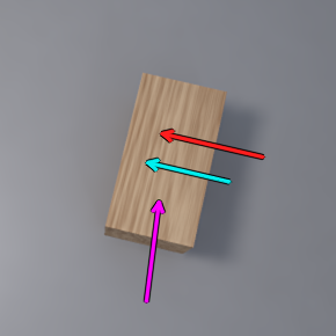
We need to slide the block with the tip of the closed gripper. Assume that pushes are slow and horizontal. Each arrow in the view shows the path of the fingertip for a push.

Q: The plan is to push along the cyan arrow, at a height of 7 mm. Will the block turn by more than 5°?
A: Yes
